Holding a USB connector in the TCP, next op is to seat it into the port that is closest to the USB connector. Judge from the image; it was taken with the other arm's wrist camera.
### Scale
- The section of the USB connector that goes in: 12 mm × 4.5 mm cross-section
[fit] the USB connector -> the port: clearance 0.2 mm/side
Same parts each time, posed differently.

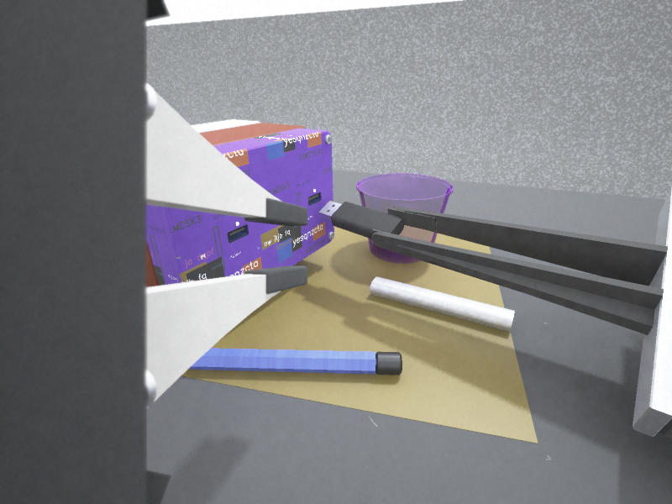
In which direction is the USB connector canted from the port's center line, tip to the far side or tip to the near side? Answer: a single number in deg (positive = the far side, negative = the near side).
4
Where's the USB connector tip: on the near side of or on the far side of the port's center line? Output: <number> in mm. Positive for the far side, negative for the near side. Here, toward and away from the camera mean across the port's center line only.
6.6
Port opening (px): (314, 198)

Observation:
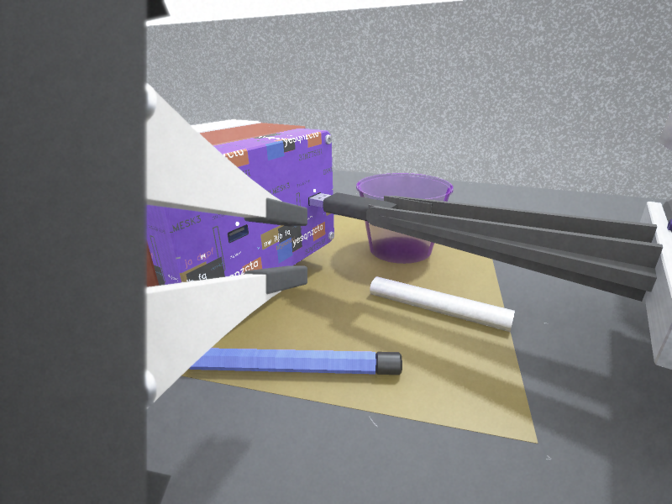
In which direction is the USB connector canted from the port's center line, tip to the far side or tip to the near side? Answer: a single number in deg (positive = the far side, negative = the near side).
0
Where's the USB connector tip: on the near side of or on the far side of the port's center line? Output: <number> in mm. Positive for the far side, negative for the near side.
0.0
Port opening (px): (314, 198)

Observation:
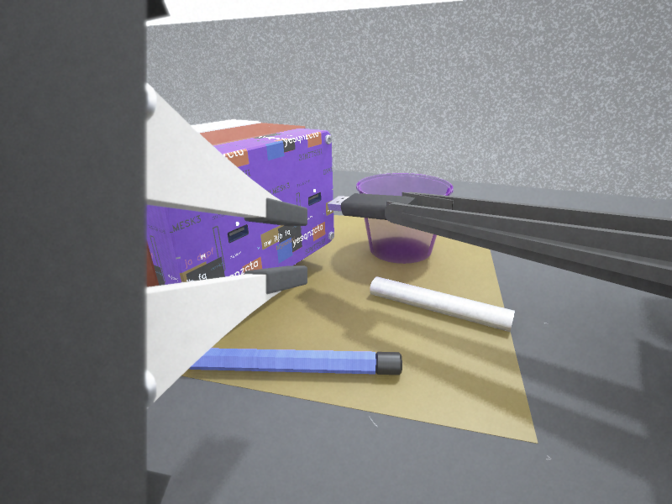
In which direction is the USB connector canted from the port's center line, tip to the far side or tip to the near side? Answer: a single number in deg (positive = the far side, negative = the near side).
7
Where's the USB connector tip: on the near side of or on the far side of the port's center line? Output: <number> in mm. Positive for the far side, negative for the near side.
3.7
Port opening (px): (314, 198)

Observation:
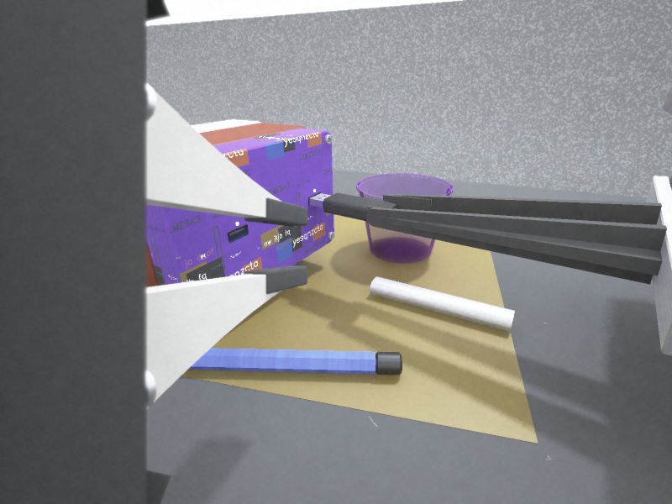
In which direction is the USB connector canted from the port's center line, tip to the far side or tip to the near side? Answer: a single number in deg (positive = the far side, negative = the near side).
0
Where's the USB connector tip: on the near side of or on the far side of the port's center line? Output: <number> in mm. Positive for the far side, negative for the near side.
0.1
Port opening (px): (314, 198)

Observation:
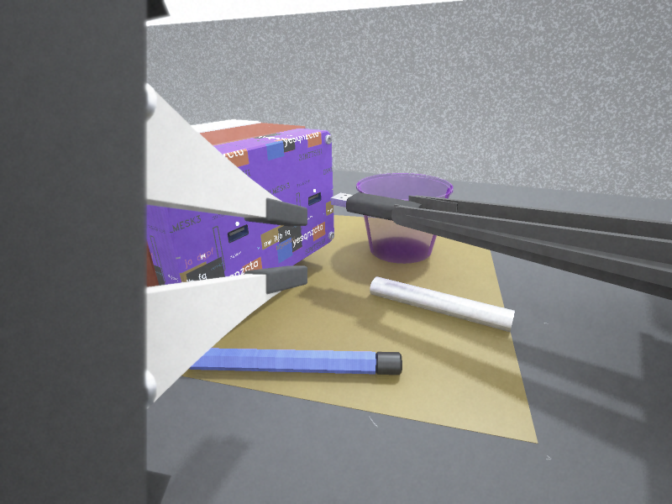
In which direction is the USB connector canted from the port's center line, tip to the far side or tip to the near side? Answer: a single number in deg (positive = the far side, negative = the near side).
-4
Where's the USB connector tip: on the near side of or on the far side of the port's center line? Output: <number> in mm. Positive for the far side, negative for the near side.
5.7
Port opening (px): (314, 198)

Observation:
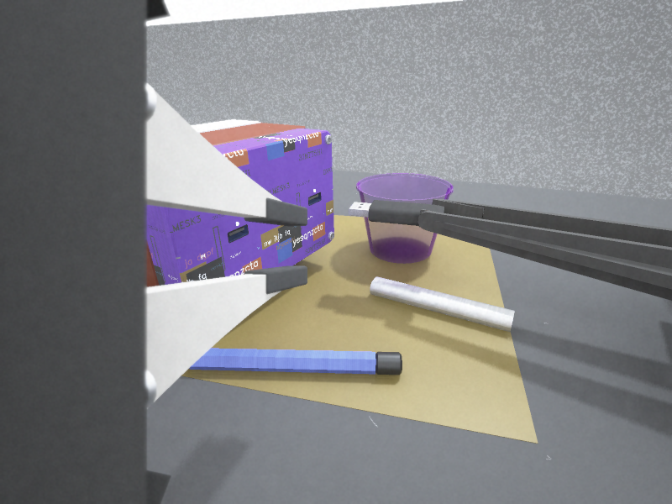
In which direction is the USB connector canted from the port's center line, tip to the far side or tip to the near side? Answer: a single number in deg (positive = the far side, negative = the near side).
-16
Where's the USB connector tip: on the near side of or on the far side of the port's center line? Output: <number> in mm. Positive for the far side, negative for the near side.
2.2
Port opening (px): (314, 198)

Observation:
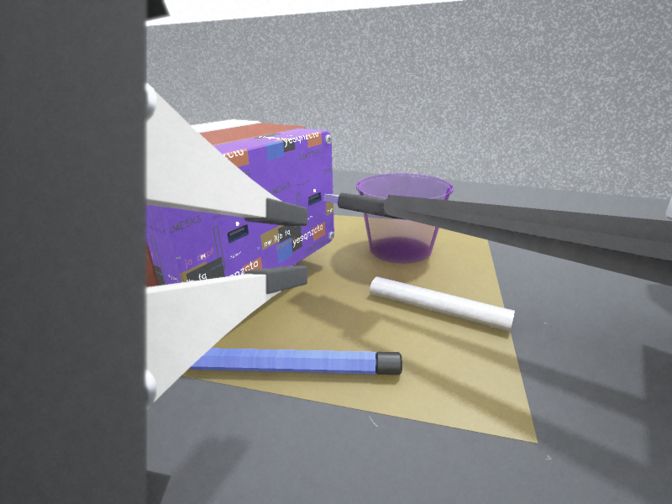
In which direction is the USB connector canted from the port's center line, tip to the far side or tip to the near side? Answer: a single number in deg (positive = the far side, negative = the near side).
2
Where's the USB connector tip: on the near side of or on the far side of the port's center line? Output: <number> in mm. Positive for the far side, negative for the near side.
-0.9
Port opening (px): (314, 198)
